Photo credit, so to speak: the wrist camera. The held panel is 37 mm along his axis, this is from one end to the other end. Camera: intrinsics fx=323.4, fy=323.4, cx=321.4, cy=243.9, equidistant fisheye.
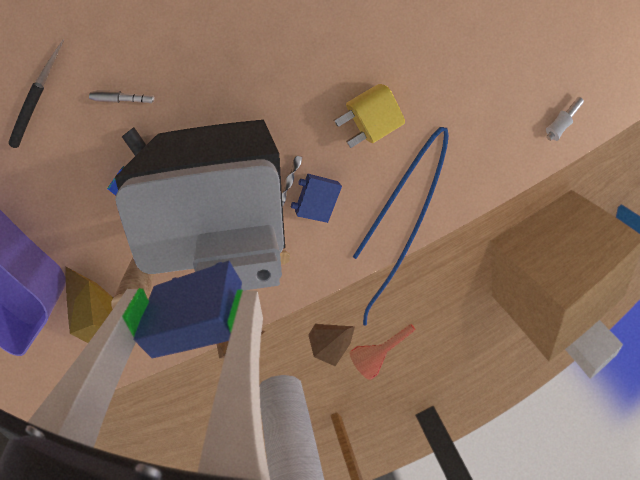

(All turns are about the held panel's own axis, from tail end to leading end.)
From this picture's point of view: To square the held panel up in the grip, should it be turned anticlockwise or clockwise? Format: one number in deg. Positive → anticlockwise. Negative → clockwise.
-15
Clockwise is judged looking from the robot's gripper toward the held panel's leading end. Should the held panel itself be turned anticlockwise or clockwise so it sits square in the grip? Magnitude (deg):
15° clockwise
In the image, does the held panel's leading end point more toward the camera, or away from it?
away
